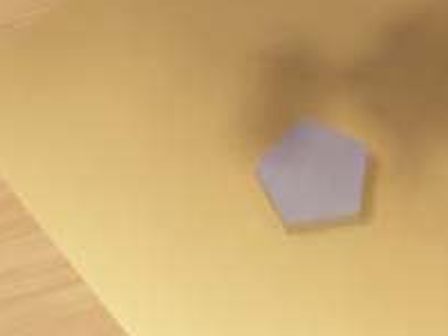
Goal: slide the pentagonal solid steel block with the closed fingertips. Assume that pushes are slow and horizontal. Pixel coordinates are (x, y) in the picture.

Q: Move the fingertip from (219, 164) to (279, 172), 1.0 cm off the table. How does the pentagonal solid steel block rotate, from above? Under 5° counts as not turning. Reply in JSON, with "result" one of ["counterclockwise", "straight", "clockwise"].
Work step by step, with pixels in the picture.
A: In the picture, it goes mostly right.
The center of mass is at (314, 178).
The push's line passes through the center of mass.
Pushing right, through the center of mass, slides it with almost no turn.
Answer: {"result": "straight"}
